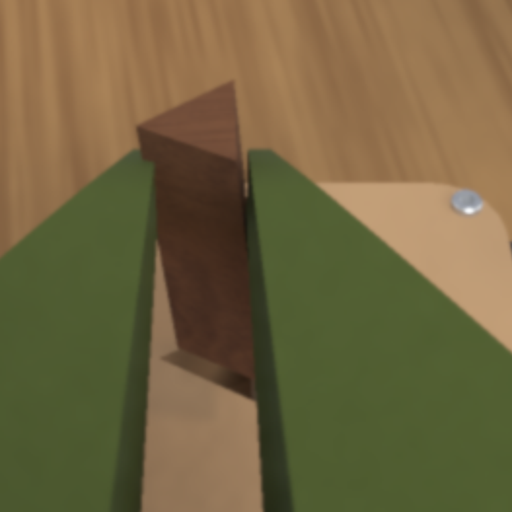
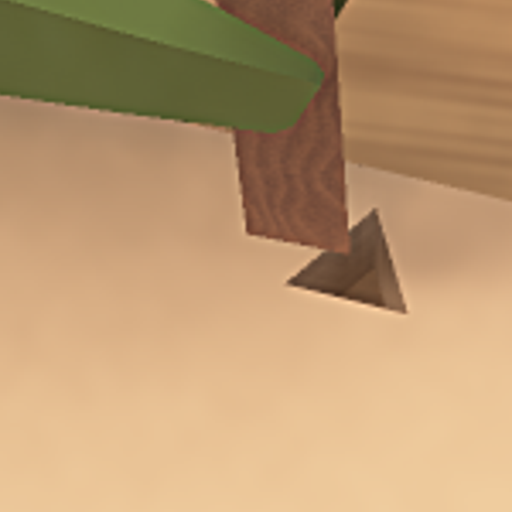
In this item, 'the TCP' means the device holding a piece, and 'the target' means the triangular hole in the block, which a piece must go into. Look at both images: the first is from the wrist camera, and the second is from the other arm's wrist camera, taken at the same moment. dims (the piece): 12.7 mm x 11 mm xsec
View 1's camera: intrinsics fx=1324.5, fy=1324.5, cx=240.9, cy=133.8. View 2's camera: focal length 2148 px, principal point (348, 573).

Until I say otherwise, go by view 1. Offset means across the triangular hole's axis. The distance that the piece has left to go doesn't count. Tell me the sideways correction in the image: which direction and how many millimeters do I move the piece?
Left, 1.3 mm

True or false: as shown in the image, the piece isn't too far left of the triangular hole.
True

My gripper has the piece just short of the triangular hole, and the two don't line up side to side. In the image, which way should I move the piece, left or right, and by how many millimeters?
Left, 1.3 mm

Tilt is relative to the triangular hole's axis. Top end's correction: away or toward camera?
away

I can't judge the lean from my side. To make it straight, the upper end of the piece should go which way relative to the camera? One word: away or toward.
away

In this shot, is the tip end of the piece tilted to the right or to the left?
It's tilted to the right.

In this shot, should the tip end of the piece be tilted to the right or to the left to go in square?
It should be tilted to the left.

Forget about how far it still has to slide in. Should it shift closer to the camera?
No

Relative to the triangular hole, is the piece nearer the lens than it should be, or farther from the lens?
Nearer
